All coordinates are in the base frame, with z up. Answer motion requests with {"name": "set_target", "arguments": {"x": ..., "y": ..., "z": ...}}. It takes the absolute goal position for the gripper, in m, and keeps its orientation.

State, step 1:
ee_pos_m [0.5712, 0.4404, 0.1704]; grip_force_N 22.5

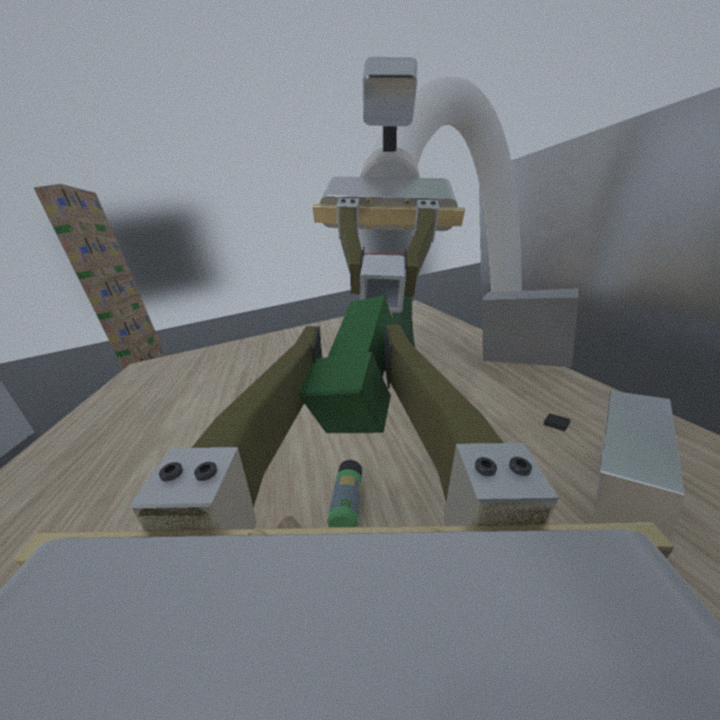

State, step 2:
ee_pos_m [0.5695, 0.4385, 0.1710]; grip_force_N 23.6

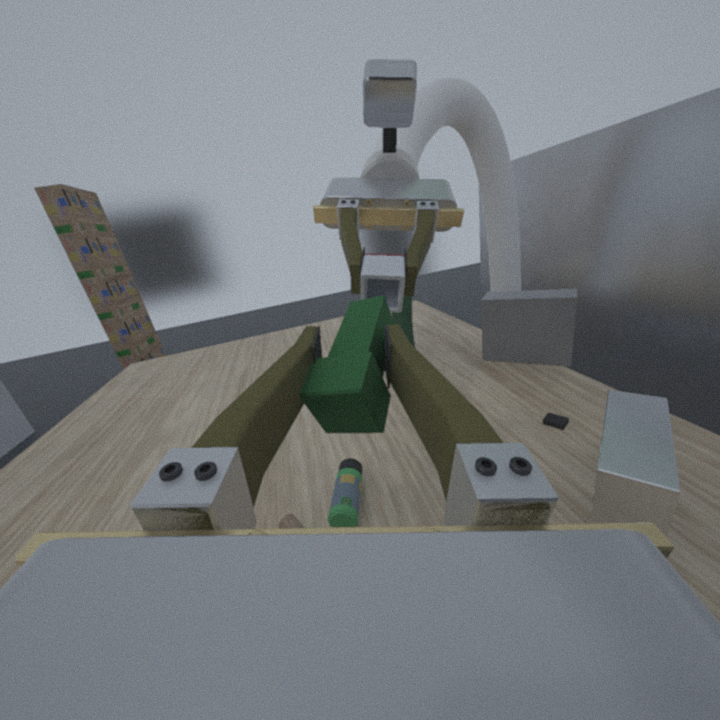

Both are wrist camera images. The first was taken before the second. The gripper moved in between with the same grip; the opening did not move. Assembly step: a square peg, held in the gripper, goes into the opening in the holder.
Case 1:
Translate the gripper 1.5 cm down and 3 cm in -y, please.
{"name": "set_target", "arguments": {"x": 0.5695, "y": 0.4085, "z": 0.1560}}
